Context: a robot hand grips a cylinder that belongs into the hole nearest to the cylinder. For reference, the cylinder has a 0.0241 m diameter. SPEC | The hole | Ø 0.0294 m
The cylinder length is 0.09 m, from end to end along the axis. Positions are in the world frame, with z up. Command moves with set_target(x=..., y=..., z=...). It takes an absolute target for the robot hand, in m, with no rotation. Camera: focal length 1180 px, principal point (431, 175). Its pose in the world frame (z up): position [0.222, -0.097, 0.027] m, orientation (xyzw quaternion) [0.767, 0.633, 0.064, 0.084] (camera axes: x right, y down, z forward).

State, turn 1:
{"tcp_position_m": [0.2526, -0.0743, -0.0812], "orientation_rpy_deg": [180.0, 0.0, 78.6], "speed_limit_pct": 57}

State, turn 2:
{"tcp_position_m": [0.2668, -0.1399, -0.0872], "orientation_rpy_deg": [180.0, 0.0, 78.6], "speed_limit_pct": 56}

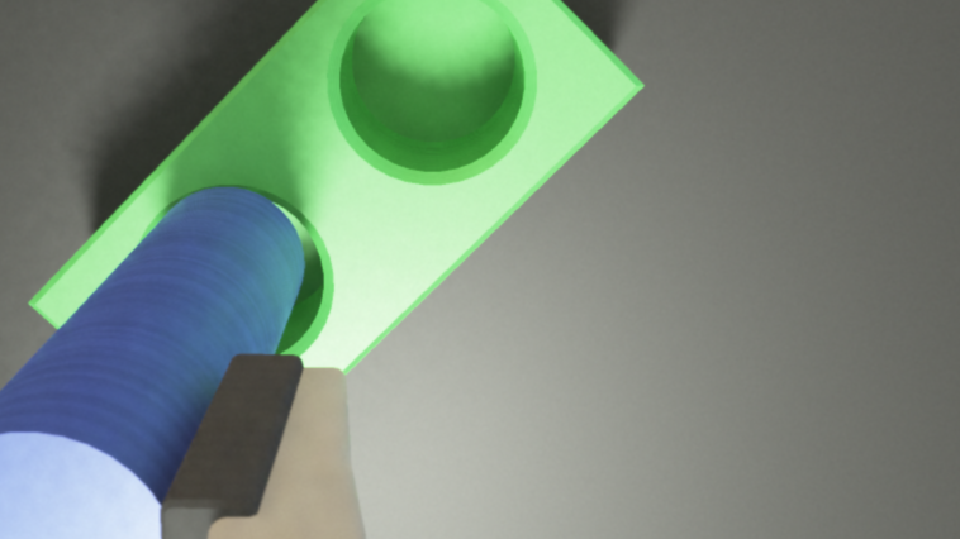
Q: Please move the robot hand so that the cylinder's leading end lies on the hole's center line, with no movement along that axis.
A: set_target(x=0.2718, y=-0.1412, z=-0.0872)
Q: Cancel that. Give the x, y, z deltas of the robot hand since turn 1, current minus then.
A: [0.0142, -0.0656, -0.0060]
